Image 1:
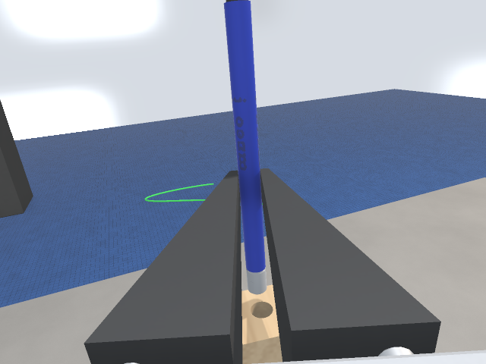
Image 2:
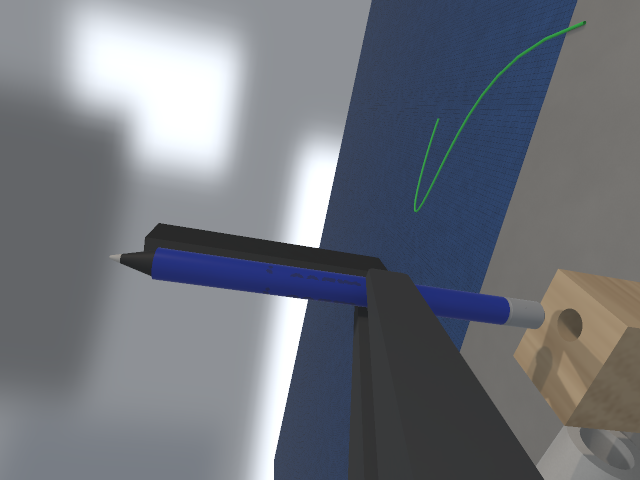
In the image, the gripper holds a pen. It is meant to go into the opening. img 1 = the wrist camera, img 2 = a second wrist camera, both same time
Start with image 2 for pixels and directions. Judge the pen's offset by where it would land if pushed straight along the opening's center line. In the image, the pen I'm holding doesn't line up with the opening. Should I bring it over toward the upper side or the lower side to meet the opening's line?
lower
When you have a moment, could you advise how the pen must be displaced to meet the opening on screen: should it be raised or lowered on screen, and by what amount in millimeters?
Lowered, 1.5 mm
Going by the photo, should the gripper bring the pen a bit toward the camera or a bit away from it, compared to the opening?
A bit toward the camera, 3.6 mm.
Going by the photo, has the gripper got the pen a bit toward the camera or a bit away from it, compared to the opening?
A bit away from the camera, 3.6 mm.
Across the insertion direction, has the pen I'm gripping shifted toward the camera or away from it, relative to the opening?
It has shifted away from the camera.
